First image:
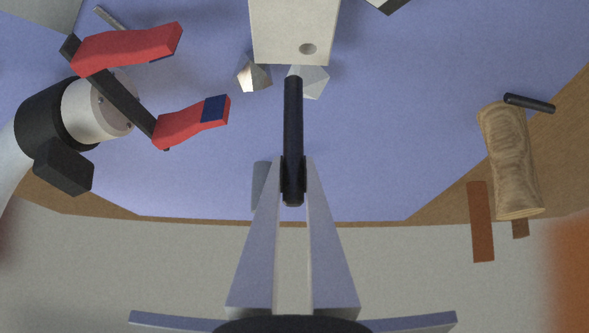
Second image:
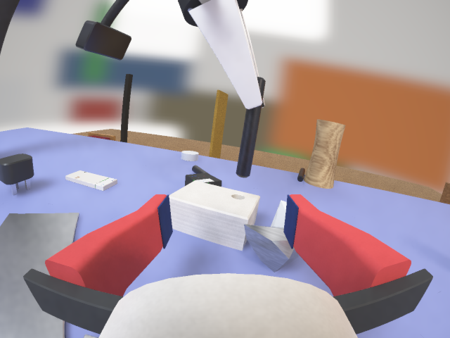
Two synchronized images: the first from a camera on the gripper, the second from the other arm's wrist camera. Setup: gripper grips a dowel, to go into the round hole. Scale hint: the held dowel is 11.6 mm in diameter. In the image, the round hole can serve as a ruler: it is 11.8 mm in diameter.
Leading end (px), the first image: [293, 78]
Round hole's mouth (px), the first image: [308, 49]
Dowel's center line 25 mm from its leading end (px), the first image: [293, 113]
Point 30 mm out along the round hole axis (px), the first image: [308, 87]
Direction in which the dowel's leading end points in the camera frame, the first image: [0.00, -0.94, 0.33]
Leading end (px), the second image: [242, 176]
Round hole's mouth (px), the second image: [238, 196]
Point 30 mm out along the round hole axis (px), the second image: [243, 163]
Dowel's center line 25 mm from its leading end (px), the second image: [247, 146]
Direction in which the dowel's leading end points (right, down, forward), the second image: [-0.15, 0.96, 0.25]
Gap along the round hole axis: 22 mm
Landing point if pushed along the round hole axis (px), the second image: [238, 200]
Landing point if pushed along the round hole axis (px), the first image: [294, 51]
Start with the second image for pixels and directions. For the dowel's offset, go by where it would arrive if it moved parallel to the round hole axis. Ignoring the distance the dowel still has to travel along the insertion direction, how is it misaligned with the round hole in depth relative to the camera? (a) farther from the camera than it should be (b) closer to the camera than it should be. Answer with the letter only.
b
